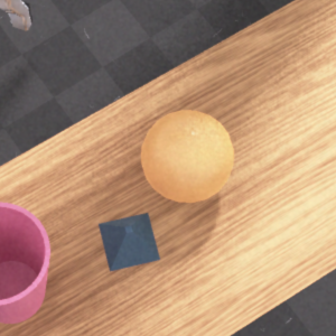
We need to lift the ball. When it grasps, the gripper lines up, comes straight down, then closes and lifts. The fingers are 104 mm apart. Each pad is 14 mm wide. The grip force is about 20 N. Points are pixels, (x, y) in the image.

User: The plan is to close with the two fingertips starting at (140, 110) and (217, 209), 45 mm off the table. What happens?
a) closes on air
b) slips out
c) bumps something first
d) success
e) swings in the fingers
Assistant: d
